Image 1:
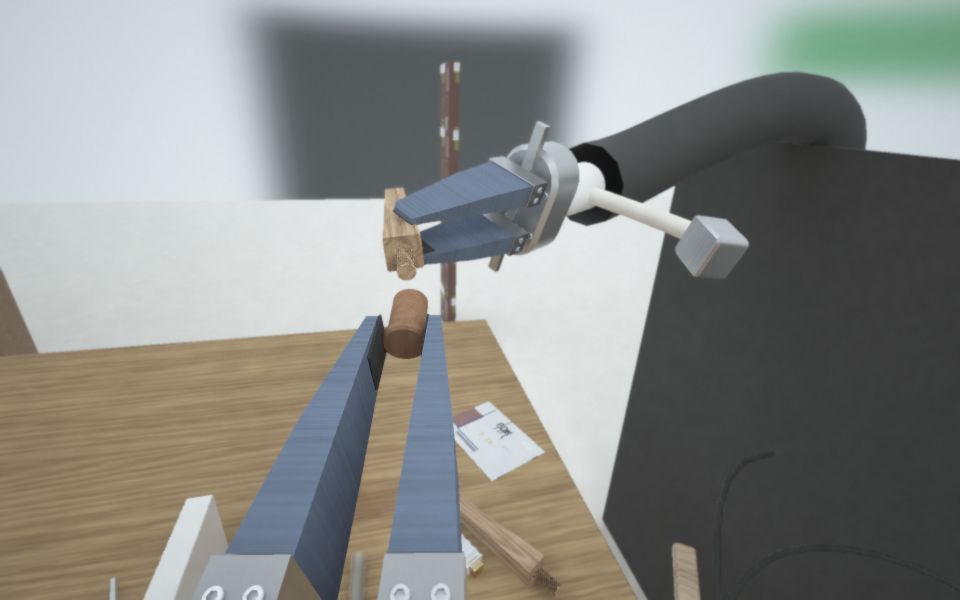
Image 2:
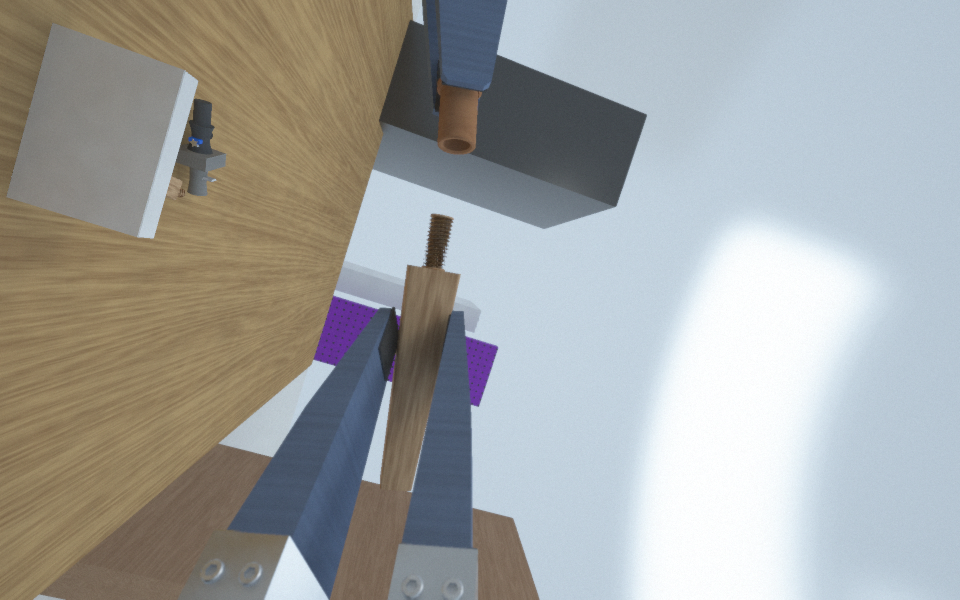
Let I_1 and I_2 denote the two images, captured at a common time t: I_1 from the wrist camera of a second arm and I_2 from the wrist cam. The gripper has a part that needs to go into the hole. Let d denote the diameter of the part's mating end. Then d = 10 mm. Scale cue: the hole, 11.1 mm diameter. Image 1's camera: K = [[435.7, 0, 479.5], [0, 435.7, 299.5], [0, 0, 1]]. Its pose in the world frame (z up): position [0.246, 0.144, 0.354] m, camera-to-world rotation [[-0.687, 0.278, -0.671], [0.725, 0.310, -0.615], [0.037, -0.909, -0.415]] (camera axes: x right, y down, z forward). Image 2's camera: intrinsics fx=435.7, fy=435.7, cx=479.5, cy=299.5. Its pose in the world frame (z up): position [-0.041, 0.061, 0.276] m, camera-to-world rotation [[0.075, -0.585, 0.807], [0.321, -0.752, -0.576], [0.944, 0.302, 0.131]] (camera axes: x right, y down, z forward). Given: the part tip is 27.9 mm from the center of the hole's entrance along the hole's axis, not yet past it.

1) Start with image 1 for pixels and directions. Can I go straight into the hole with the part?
Not yet. Swing the part's back end 9° right and 8° toward the camera, pivoting on its tip. Move the part 0.0041 m right and 0.0044 m toward the camera. Then push it straight in.
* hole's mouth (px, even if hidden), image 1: [410, 302]
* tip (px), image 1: [406, 272]
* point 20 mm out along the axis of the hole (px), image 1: [414, 276]
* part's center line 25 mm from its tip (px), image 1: [403, 250]
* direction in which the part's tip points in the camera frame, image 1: [0.21, 0.53, -0.82]
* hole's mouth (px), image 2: [456, 146]
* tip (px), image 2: [442, 216]
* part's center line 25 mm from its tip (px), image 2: [431, 276]
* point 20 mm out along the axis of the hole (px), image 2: [453, 194]
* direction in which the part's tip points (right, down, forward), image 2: [0.18, -0.98, -0.04]
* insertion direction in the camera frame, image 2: [0.05, -0.99, 0.12]
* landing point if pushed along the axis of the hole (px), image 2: [446, 150]
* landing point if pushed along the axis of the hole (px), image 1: [400, 308]
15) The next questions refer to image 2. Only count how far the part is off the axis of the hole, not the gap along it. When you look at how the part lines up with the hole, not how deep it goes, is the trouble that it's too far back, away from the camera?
Yes
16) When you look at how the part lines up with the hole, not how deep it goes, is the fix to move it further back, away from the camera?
No
